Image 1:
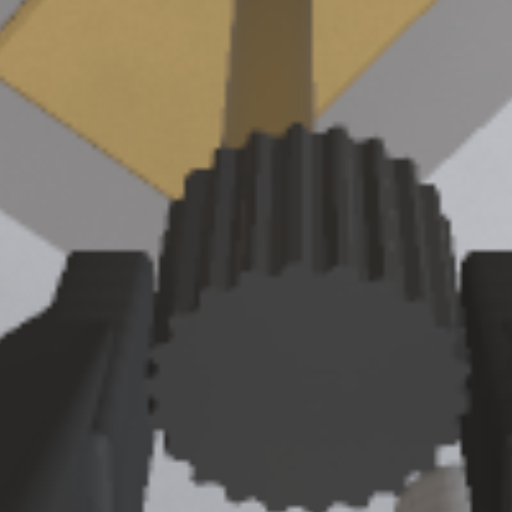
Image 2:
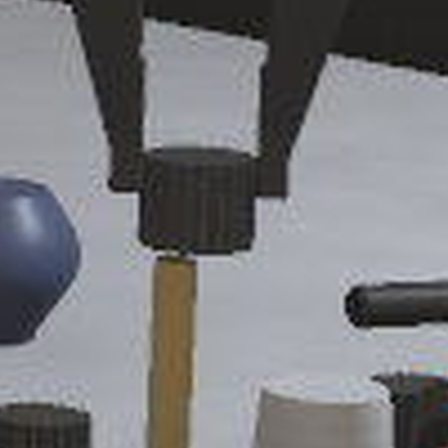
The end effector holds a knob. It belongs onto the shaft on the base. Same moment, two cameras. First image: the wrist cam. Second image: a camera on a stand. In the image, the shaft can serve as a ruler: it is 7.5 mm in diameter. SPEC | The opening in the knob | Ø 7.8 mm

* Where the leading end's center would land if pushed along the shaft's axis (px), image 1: [307, 227]
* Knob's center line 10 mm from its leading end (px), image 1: [307, 338]
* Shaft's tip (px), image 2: [175, 259]
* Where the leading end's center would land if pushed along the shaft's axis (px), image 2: [194, 257]
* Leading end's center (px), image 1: [307, 246]
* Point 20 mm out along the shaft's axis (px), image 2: [181, 144]
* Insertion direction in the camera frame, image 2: [-0.02, 0.99, 0.15]
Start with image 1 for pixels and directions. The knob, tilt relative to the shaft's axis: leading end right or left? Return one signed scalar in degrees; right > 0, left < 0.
0
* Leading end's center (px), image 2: [195, 244]
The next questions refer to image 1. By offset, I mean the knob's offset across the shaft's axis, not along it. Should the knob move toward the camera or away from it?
away
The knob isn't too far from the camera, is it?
No, it isn't.
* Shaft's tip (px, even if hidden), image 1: [262, 262]
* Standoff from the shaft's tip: 2.3 mm
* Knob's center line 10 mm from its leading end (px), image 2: [198, 186]
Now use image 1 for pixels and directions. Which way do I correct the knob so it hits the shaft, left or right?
left
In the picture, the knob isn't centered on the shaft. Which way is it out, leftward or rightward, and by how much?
Rightward, 3.1 mm
